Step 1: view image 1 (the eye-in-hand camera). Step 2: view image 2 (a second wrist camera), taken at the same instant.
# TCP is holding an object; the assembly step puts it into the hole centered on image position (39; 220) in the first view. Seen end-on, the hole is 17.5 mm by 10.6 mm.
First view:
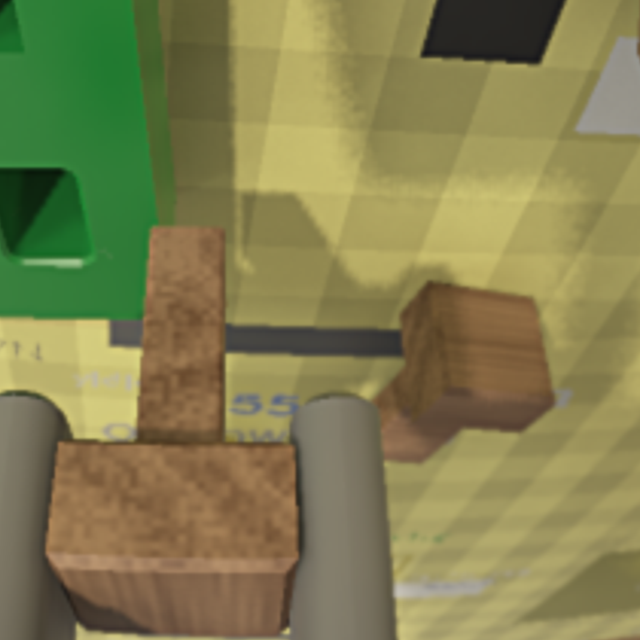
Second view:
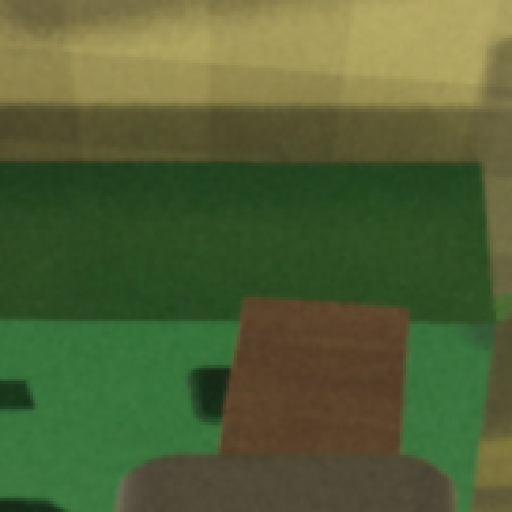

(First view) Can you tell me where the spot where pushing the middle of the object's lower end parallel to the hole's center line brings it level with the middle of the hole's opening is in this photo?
(190, 248)
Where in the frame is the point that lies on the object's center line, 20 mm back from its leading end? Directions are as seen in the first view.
(184, 416)
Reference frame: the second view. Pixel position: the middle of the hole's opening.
(277, 397)
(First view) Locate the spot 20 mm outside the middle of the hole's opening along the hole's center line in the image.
(17, 370)
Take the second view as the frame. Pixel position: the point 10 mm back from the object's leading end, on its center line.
(315, 422)
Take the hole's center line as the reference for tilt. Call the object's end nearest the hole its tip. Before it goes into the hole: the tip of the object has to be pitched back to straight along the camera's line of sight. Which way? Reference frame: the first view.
Toward the lens
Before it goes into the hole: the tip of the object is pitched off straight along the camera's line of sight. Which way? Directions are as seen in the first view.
Away from the lens
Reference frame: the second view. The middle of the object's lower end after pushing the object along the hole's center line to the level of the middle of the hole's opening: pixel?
(327, 301)
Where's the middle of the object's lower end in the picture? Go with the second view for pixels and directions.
(326, 327)
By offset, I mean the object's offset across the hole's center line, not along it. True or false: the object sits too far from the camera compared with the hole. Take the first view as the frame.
True
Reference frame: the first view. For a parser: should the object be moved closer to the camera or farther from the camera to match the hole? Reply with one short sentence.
It should be moved closer to the camera.
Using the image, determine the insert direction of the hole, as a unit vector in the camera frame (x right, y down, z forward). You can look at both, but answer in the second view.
[0.01, -0.72, 0.70]
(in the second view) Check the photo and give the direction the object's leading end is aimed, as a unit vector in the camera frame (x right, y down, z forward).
[0.08, -0.72, 0.69]
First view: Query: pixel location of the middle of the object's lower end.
(190, 269)
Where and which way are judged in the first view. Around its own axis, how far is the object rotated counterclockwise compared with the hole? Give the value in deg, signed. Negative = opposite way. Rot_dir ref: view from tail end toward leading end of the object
-1
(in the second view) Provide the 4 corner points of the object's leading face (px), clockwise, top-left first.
(243, 296), (409, 307), (406, 358), (248, 346)
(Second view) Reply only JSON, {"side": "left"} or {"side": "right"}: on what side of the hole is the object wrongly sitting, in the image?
{"side": "right"}
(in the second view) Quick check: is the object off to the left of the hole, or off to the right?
It's off to the right.
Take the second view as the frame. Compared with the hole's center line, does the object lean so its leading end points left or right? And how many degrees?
Right, 4°
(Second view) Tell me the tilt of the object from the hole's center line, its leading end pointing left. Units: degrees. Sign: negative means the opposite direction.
-4
